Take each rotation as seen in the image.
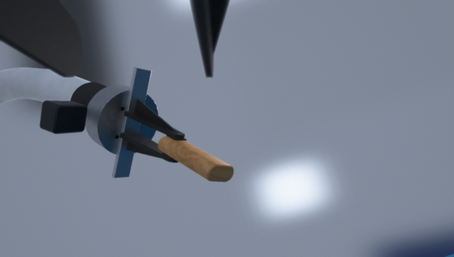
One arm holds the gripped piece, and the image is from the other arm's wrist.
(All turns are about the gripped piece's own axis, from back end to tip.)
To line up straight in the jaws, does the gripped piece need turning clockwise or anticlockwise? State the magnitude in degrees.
6 degrees anticlockwise
